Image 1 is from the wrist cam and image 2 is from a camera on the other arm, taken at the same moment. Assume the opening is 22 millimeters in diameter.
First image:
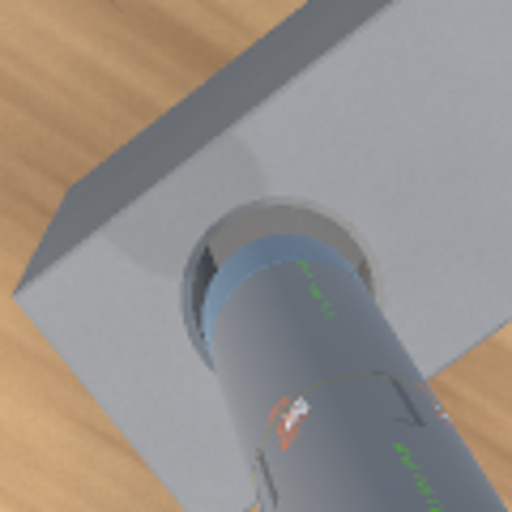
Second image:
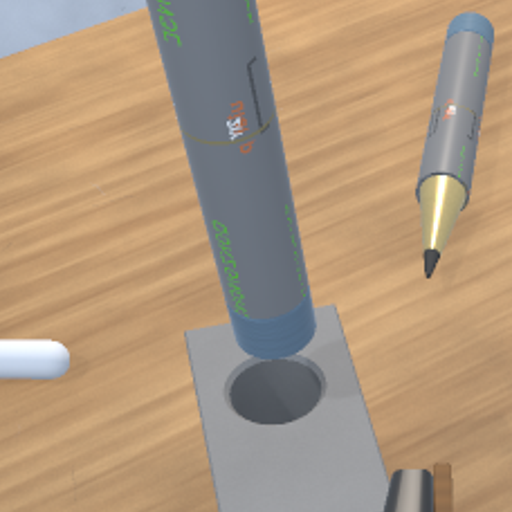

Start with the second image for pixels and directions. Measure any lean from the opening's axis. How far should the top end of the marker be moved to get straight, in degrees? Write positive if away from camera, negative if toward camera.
+6°
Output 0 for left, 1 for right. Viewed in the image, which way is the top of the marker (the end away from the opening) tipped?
0
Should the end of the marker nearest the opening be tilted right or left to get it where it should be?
left
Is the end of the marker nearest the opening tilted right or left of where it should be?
right
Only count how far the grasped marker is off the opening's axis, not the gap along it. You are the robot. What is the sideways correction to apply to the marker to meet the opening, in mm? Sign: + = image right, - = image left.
-2.0 mm
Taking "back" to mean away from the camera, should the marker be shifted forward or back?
back
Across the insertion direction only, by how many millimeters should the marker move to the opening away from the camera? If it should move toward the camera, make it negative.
+1.9 mm
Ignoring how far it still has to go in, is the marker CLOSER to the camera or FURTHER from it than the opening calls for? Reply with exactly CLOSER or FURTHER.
CLOSER
